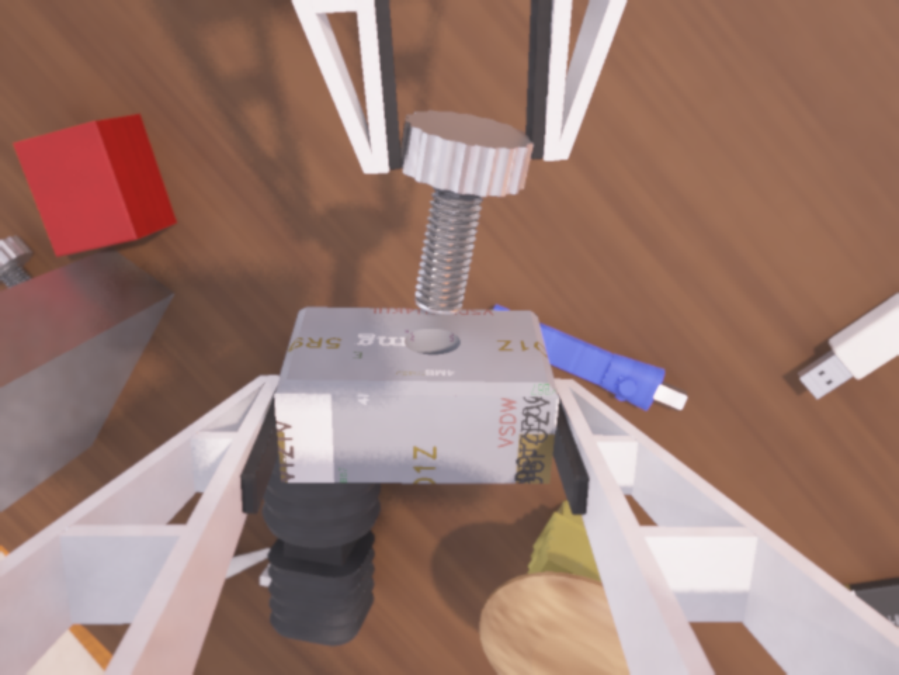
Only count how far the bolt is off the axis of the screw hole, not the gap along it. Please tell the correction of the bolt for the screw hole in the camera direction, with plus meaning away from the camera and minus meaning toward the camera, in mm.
-6.8 mm

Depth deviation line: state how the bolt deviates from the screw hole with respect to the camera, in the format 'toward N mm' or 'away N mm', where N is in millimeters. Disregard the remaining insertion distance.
away 6.8 mm

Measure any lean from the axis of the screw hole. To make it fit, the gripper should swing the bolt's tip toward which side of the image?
Right

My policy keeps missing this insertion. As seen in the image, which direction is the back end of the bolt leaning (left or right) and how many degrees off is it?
Right, 8 degrees

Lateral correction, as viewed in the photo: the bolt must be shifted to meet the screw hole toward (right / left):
Left

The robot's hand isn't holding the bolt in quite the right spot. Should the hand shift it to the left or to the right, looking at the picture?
It should shift it to the left.
